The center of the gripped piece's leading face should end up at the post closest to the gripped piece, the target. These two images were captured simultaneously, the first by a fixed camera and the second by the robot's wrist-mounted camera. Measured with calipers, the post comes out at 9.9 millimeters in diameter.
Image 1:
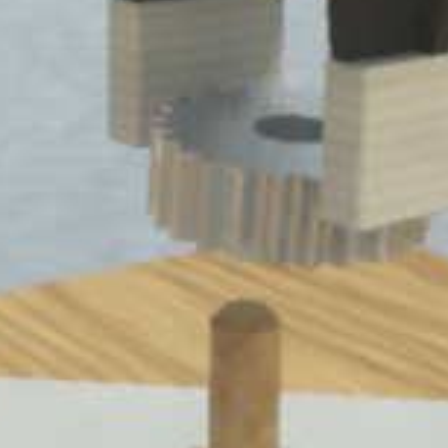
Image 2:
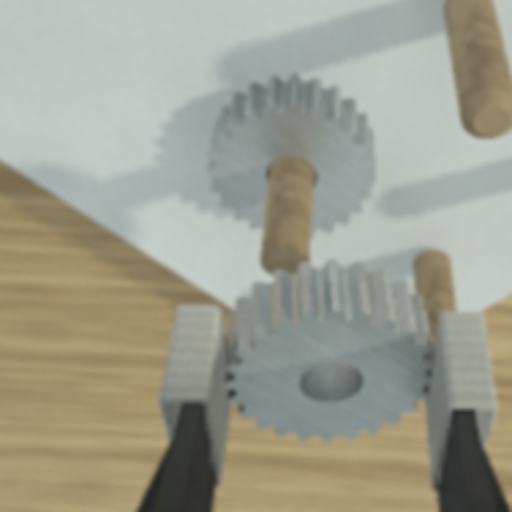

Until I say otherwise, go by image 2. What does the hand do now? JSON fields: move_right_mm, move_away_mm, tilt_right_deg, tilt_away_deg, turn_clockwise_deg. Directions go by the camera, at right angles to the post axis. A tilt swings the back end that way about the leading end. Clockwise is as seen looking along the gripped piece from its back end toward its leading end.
{"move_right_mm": -8.8, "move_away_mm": -0.2, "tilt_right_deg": -4, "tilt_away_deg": 0, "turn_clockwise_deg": 0}
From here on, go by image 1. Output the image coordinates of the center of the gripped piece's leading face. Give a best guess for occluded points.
[288, 214]
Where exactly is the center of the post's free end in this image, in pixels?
[246, 306]
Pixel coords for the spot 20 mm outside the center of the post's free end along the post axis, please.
[249, 164]
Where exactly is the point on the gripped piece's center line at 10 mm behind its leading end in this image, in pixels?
[294, 141]
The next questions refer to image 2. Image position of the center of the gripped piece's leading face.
[327, 331]
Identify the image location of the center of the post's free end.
[284, 268]
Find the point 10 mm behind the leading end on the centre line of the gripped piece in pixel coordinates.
[330, 375]
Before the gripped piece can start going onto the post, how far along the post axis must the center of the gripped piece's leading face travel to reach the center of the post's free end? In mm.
15.4 mm
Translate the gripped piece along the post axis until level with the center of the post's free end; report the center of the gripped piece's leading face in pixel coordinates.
[329, 271]
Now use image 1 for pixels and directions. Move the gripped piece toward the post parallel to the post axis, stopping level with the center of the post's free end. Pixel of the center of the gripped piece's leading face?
[284, 326]
